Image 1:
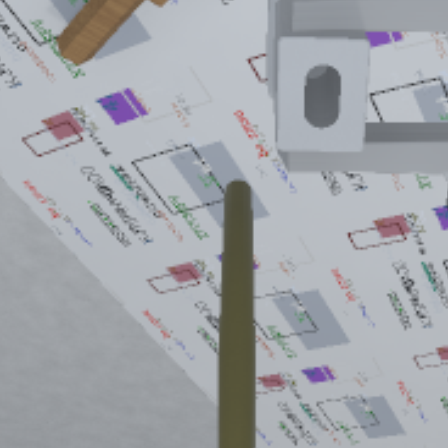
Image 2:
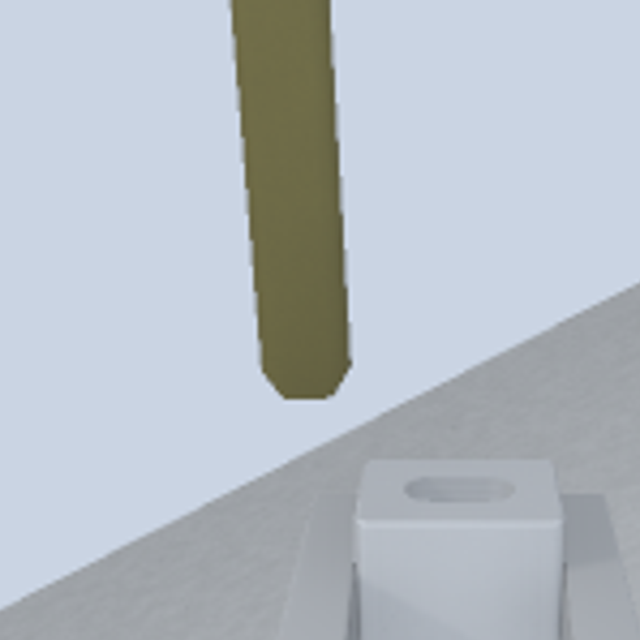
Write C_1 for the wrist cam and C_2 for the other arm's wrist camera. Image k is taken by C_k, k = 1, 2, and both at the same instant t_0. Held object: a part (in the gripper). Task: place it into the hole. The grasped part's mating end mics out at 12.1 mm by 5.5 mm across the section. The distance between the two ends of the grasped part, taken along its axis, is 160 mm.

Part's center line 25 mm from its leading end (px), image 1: (238, 259)
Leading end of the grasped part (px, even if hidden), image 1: (239, 197)
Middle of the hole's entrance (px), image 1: (322, 96)
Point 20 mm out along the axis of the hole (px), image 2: (459, 336)
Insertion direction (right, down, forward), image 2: [0.00, 0.95, 0.31]
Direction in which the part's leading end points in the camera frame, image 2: [0.03, 0.94, 0.33]
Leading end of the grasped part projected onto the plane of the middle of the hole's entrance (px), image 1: (239, 185)

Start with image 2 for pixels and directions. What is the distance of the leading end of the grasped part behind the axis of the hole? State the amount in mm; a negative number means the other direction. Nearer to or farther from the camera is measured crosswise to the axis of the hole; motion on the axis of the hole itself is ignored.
18
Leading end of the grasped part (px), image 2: (308, 395)
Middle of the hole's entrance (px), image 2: (459, 488)
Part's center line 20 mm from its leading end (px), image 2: (298, 252)
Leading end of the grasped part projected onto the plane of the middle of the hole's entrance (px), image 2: (310, 436)
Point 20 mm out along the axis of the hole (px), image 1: (329, 131)

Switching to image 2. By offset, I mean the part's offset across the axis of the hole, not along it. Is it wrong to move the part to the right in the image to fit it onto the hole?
No

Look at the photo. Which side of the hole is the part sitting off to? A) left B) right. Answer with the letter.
A
